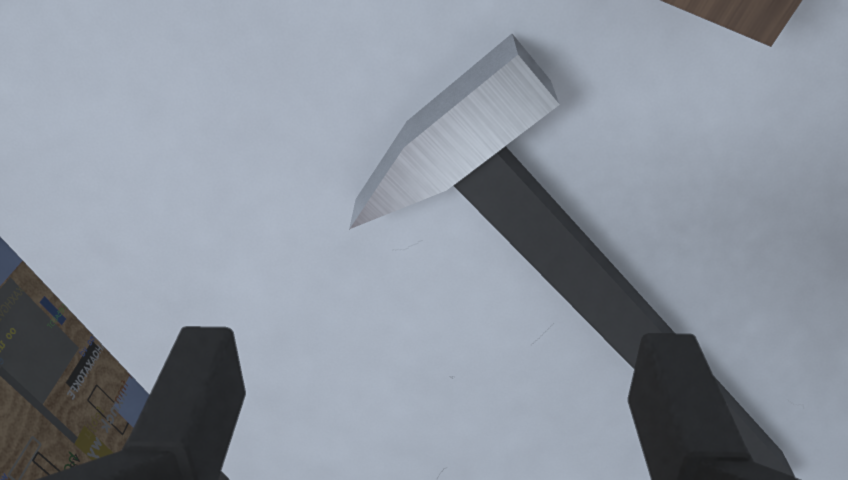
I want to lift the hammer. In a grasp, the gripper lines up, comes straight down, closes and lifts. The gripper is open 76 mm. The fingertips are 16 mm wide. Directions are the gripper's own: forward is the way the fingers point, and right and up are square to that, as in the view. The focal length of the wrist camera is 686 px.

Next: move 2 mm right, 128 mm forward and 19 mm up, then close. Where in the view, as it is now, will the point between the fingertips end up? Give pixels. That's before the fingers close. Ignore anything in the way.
(444, 53)

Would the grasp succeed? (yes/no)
no
